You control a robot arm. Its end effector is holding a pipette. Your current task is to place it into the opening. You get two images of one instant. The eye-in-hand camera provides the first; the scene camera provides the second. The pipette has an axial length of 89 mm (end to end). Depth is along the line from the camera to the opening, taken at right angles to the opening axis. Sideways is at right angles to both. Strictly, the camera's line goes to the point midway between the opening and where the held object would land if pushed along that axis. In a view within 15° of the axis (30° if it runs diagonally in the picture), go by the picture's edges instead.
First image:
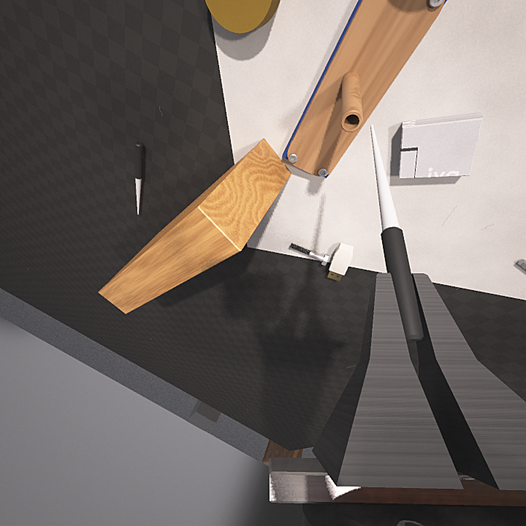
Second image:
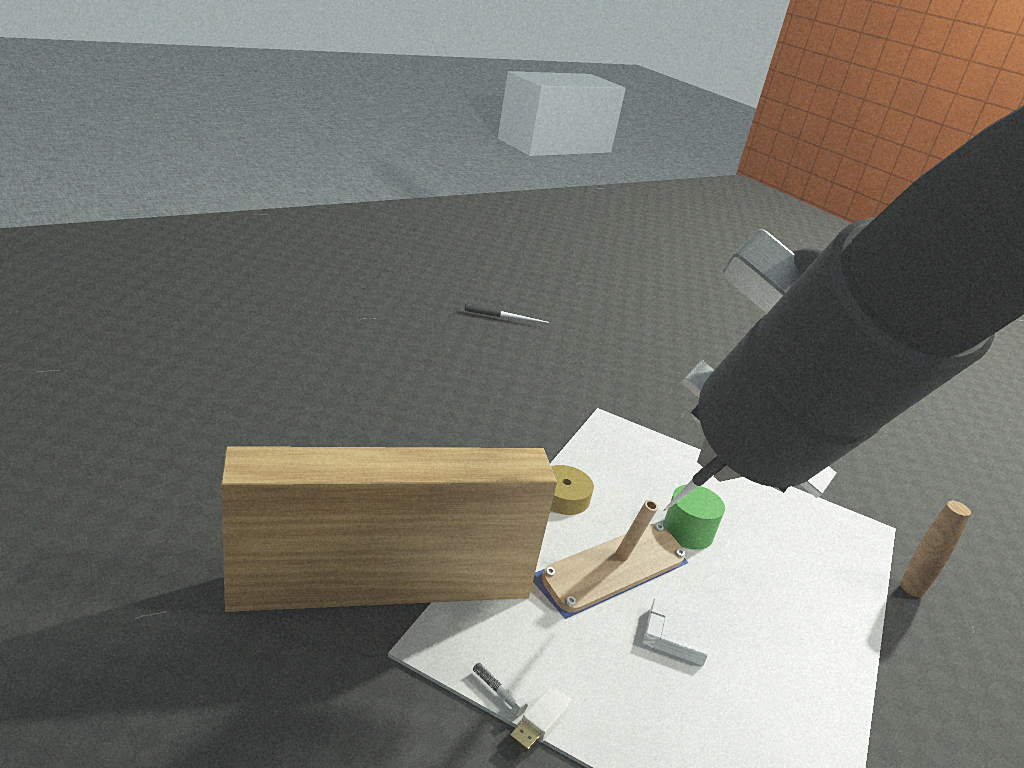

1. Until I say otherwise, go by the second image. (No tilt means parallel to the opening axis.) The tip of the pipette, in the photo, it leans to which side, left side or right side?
left

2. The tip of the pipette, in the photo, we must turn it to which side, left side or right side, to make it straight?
right

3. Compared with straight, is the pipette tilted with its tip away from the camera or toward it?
It's tilted with its tip away from the camera.

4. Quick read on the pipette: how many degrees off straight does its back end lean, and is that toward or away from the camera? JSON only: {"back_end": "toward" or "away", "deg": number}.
{"back_end": "toward", "deg": 18}

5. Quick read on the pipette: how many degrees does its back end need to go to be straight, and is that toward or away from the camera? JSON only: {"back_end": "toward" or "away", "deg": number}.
{"back_end": "away", "deg": 18}

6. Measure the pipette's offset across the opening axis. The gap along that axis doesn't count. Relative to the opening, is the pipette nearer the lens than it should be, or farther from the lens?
Nearer

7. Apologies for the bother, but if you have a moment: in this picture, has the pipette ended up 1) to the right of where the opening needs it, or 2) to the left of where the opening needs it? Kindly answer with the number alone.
1

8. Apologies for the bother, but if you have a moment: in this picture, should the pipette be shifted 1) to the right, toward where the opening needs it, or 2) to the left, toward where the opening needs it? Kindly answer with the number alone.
2

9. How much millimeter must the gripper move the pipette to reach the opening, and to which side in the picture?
8.3 mm to the left
